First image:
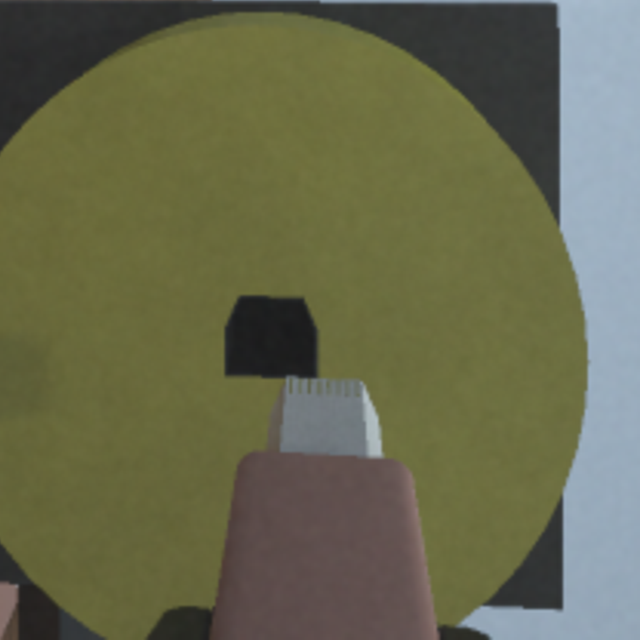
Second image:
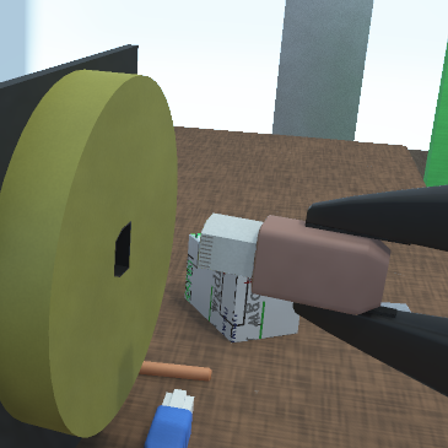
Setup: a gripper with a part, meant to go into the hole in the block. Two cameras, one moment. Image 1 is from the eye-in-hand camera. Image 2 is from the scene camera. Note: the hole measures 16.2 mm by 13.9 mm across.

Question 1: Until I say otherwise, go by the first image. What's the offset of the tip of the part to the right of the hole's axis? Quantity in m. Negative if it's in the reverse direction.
0.0089

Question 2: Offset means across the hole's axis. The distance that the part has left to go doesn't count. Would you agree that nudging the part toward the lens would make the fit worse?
Yes

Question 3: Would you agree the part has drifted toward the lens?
Yes

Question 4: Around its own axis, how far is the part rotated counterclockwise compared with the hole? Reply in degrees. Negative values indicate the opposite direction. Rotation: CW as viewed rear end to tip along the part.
0
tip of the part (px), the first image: (323, 424)
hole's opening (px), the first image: (271, 336)
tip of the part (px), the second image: (204, 243)
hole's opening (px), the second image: (122, 251)
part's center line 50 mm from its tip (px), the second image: (371, 275)
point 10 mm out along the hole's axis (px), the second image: (151, 256)
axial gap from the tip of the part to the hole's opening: 0.0279 m
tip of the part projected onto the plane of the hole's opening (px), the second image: (120, 229)
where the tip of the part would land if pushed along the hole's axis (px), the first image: (319, 321)
